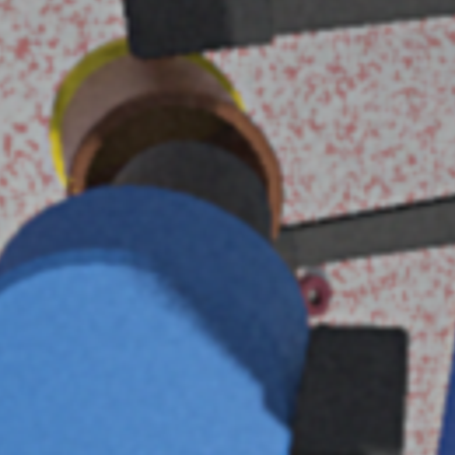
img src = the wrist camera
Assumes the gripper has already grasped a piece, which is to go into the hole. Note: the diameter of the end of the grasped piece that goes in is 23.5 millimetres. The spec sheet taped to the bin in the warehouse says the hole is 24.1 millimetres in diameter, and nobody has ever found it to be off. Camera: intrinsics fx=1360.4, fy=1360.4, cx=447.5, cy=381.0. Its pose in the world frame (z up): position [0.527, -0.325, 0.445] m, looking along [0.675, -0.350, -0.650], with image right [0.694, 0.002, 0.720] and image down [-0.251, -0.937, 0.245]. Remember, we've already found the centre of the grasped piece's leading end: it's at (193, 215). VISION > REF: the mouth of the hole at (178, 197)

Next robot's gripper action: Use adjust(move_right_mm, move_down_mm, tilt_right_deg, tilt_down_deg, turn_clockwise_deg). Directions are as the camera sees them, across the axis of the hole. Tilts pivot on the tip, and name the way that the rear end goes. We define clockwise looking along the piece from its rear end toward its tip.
adjust(-0.1, 2.0, 16, -14, 0)
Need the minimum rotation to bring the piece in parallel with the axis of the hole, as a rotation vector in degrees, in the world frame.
[-12, 16, -7]
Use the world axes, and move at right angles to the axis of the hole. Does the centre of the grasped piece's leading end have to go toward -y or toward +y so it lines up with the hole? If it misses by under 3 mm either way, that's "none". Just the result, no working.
none
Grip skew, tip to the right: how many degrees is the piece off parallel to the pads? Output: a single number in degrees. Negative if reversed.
0
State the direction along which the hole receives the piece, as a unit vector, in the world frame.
[0.50, 0.00, -0.87]
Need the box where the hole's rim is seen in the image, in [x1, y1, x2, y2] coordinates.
[82, 104, 270, 286]
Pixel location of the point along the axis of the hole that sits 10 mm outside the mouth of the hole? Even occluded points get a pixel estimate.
(186, 215)
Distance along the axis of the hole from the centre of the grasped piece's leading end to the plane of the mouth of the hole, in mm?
Unclear from nearly end-on: about 4 to 23 mm. A side view would help.
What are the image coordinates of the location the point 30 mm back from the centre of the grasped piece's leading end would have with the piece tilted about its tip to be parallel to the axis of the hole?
(226, 285)
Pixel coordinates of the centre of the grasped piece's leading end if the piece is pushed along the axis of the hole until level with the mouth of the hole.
(177, 182)
